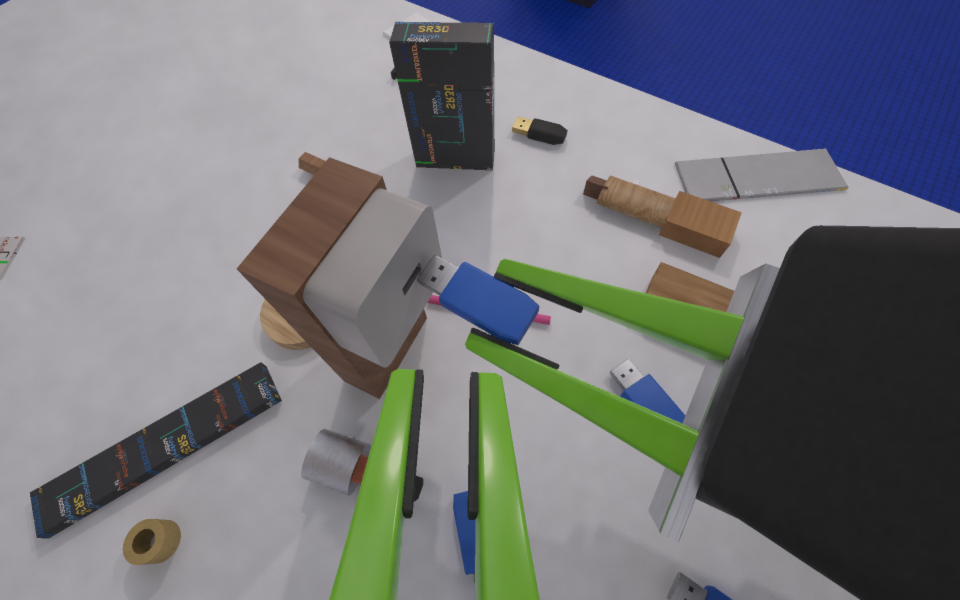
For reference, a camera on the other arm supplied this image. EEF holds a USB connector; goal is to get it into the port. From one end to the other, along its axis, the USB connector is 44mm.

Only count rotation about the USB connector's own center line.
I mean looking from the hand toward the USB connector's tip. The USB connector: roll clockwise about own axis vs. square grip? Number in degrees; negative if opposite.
13.2

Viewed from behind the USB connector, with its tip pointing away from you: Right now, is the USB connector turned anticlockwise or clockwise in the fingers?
clockwise
